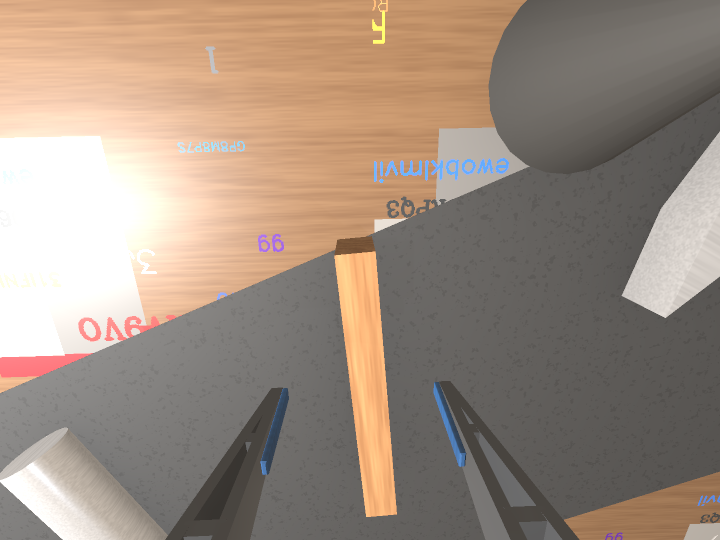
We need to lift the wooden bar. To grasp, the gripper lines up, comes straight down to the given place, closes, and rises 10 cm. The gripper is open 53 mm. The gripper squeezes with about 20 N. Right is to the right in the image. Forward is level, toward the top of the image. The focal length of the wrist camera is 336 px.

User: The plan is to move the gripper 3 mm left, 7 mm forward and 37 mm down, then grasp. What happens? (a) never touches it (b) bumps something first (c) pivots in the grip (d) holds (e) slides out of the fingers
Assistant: d

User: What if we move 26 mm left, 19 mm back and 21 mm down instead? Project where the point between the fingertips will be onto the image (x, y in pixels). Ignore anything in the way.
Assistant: [300, 395]

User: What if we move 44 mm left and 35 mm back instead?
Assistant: [248, 465]

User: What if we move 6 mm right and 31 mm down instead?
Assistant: [372, 345]

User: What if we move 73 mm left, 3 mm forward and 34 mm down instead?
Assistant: [198, 338]
